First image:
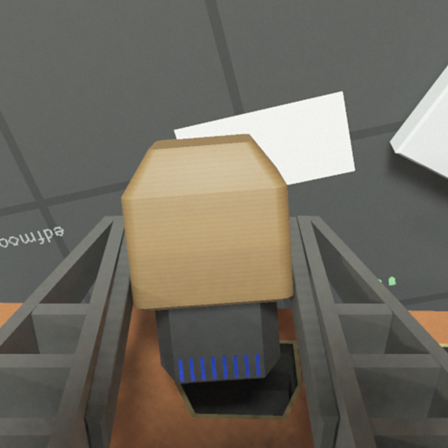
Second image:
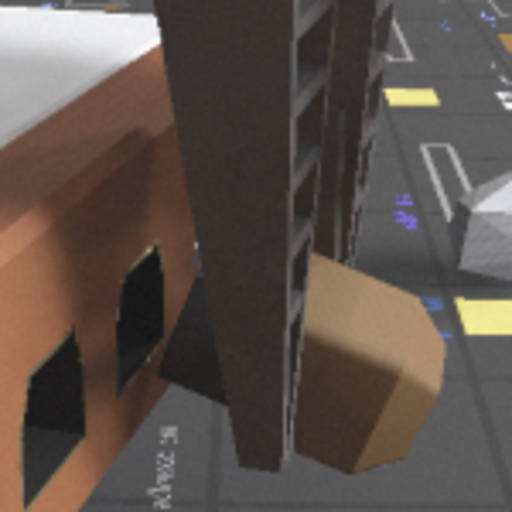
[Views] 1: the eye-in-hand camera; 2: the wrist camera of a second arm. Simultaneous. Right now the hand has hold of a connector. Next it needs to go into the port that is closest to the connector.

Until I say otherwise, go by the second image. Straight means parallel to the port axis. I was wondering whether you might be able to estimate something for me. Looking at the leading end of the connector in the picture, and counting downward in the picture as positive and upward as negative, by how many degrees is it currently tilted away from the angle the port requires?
-16°
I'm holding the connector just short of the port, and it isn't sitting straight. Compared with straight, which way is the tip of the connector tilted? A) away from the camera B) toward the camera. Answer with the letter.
B
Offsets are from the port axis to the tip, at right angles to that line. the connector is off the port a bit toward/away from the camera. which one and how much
away, 2.1 mm
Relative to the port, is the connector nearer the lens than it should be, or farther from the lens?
Farther
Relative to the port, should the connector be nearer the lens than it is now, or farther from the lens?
Nearer
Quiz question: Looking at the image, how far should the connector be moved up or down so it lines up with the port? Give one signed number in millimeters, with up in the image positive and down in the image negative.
-2.5 mm
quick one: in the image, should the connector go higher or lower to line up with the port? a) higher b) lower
b
